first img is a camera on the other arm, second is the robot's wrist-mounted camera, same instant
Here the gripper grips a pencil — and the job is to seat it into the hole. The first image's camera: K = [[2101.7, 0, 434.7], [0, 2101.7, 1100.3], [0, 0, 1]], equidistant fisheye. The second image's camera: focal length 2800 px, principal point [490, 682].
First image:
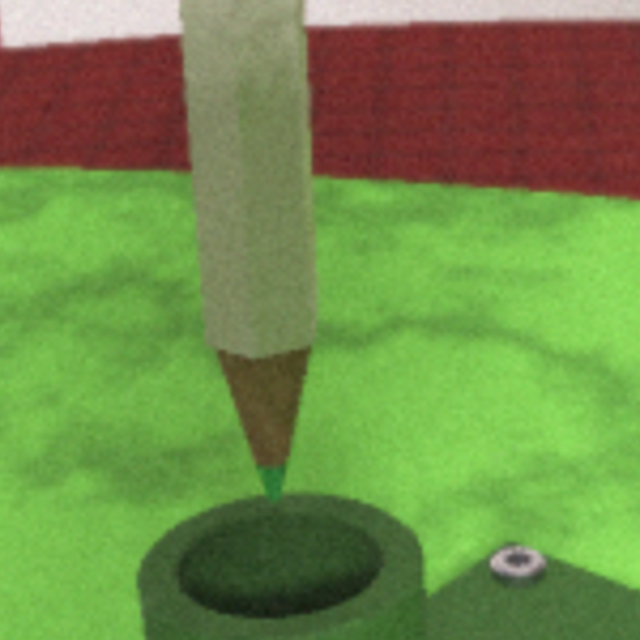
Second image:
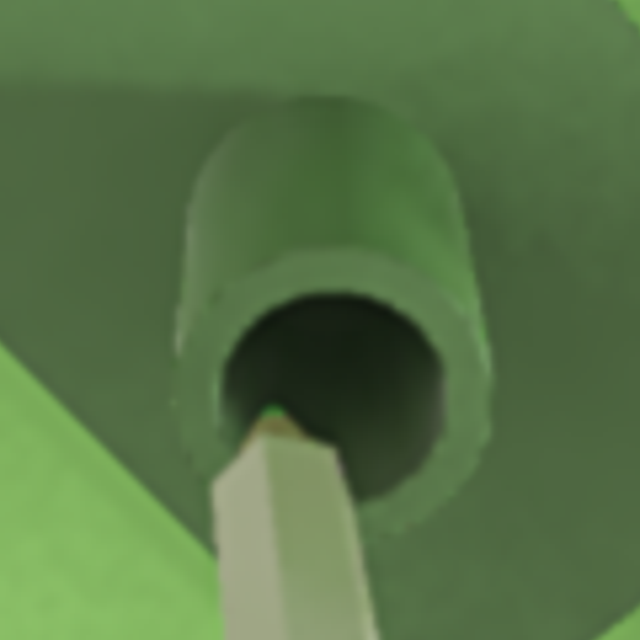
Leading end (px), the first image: [274, 499]
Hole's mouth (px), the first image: [279, 560]
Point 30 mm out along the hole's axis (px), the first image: [250, 219]
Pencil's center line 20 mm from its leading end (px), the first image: [259, 282]
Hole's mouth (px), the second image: [333, 401]
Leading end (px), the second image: [272, 414]
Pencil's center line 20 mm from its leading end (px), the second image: [286, 522]
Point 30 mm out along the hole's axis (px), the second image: [340, 573]
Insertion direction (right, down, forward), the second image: [-0.07, -0.45, 0.89]
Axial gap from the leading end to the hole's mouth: 3.3 mm
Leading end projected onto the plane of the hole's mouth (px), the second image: [272, 397]
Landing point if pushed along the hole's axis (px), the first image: [277, 533]
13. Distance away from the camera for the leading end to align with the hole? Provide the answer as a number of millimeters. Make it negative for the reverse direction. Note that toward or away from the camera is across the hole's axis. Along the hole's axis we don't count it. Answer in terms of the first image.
-4.4
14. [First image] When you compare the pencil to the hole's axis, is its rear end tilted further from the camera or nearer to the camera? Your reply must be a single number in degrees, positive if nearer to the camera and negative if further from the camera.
3
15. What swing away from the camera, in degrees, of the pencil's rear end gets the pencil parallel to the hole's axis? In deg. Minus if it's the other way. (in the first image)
3
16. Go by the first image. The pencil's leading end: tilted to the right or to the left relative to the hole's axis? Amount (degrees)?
1 degree left
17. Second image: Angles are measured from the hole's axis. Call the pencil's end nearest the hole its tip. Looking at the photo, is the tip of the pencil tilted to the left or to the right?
To the left.
